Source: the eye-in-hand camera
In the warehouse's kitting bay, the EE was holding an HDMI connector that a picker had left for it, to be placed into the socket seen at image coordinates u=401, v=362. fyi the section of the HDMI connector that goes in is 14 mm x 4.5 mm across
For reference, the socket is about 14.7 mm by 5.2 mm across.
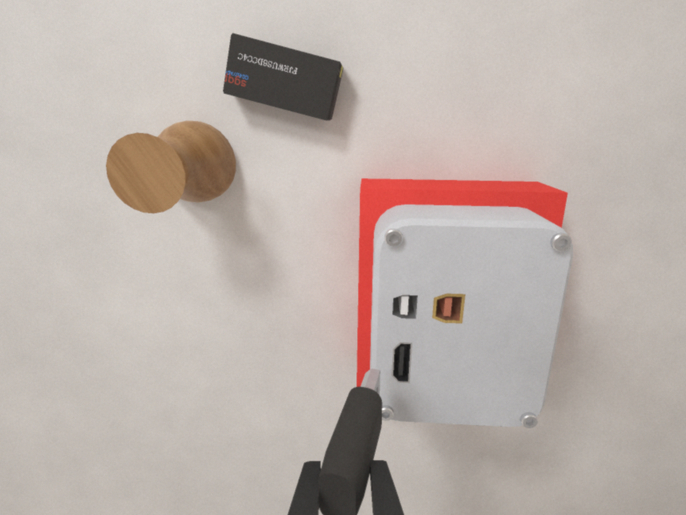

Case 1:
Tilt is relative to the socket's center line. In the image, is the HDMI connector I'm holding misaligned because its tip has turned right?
Yes
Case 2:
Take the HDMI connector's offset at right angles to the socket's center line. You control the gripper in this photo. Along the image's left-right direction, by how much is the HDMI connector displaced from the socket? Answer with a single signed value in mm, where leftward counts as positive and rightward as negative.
+9.7 mm
